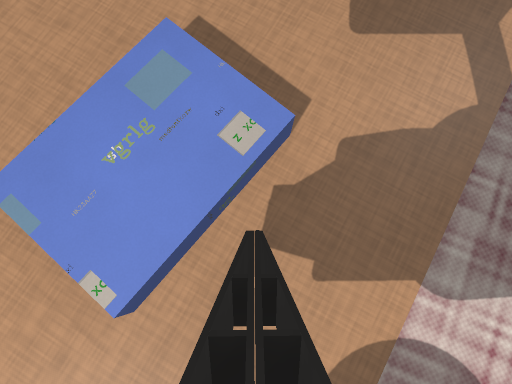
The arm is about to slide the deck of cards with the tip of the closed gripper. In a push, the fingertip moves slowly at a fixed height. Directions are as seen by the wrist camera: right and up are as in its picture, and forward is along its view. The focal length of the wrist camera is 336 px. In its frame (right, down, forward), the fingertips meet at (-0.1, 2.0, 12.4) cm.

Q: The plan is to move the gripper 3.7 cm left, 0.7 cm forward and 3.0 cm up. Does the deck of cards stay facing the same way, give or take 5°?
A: Yes
